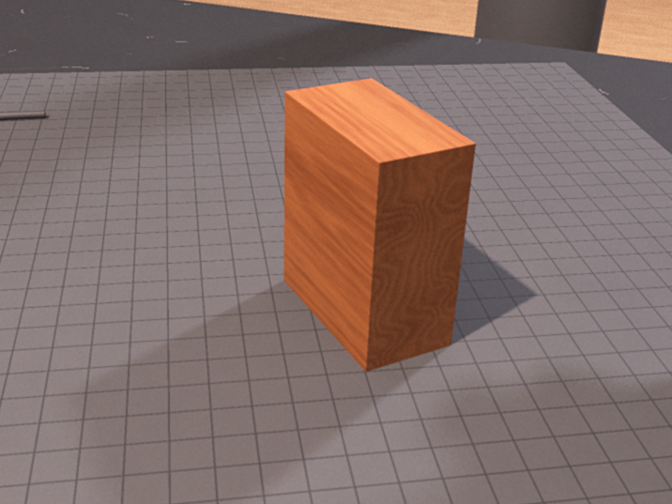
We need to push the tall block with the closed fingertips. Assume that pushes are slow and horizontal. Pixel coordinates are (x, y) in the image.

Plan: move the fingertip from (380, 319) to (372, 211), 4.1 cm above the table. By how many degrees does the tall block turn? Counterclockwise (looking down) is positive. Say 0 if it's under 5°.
0
